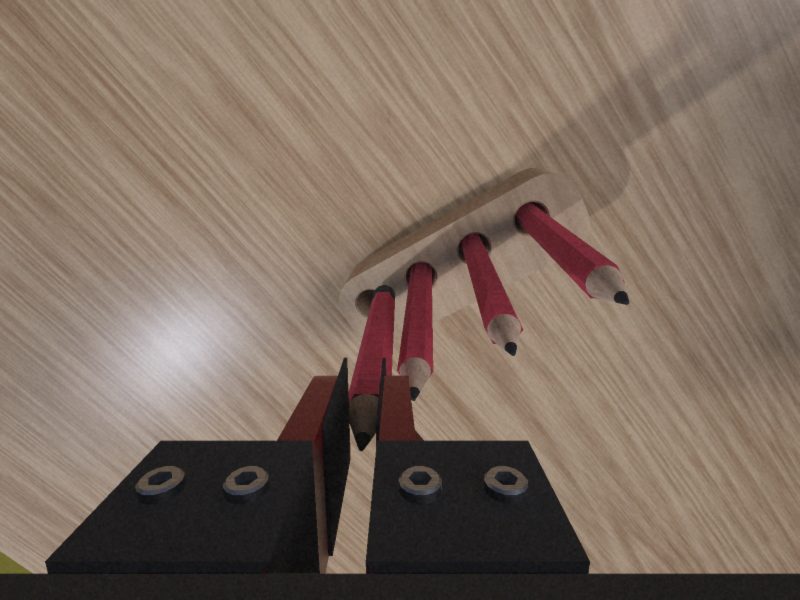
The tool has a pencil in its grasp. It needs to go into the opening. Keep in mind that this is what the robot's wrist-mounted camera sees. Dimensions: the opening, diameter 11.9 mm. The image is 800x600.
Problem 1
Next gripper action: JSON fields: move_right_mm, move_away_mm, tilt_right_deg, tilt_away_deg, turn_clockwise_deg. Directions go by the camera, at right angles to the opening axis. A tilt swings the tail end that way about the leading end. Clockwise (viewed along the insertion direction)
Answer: {"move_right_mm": -4.1, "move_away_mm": 6.3, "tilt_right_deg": -1, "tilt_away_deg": 8, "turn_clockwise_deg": 0}

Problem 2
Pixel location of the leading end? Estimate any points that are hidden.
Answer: (384, 295)

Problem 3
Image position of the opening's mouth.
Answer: (370, 303)

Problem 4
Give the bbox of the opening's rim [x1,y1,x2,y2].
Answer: [356, 290, 385, 316]

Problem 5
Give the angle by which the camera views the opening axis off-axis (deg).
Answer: 24

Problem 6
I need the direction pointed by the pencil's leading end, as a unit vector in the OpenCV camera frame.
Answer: [0.00, -0.25, 0.97]

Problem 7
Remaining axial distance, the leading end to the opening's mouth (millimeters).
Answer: 2.5 mm

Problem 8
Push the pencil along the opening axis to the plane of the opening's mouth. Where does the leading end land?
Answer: (384, 292)
